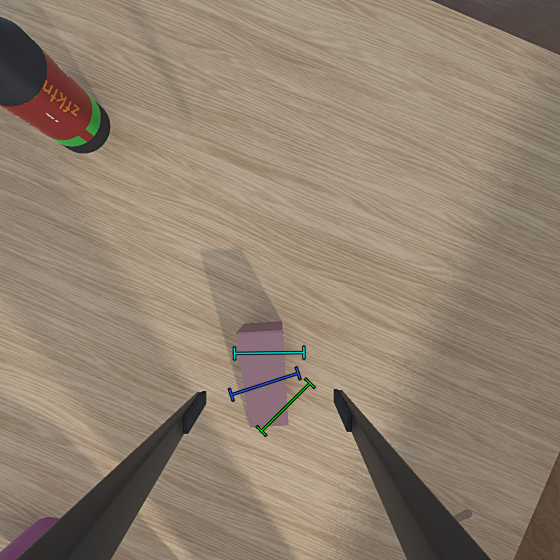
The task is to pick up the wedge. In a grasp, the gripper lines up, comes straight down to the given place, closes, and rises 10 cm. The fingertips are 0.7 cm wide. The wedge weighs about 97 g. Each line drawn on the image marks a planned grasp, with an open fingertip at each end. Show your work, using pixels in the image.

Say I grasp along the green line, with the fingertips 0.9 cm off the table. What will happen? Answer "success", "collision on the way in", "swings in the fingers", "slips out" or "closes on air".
Open fingertips: (261, 431) and (309, 383)
Way in: clear.
The fingers overlap it by 0.6 cm from their tips.
They meet a corner or a slope.
That's too steep for friction to hold.
Answer: slips out
